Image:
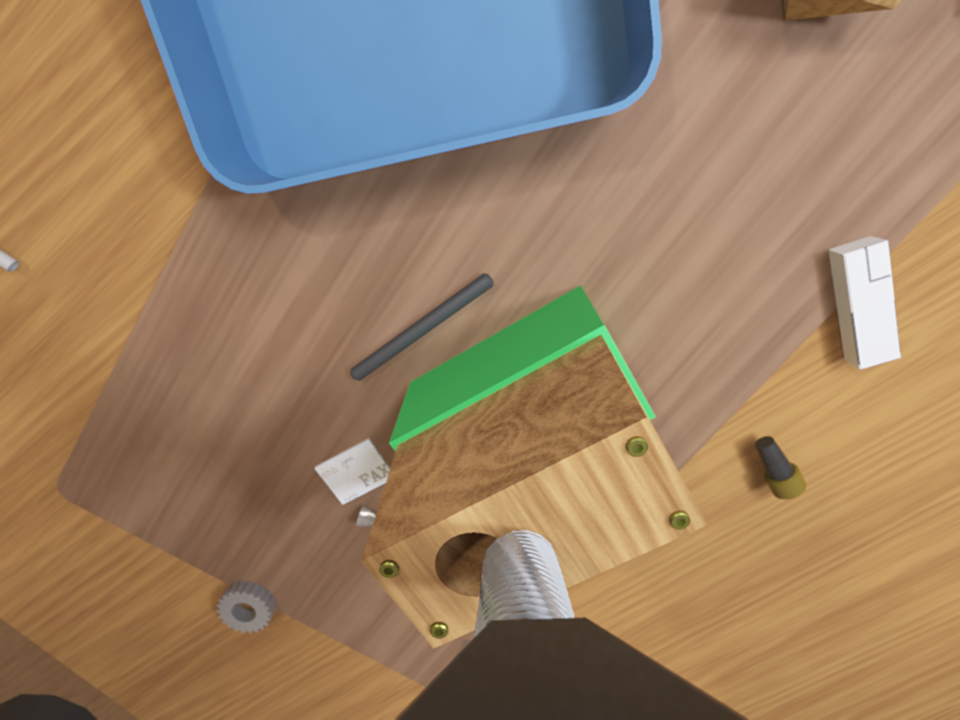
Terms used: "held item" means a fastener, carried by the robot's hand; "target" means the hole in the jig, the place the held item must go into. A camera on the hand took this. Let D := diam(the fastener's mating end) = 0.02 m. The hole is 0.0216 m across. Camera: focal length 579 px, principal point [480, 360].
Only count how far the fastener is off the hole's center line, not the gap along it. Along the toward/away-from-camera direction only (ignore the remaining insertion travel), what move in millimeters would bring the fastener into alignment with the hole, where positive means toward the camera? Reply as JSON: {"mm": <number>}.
{"mm": -3.2}
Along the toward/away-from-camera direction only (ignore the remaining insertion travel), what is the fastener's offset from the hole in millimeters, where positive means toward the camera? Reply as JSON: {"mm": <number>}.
{"mm": 3.2}
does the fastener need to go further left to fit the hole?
yes
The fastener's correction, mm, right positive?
-12.2 mm
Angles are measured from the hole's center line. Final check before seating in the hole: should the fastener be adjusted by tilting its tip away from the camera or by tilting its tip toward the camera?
It should be adjusted by tilting its tip 22° toward the camera.
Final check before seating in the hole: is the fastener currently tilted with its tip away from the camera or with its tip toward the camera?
It is tilted with its tip 22° away from the camera.
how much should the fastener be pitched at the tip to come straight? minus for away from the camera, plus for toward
+22°
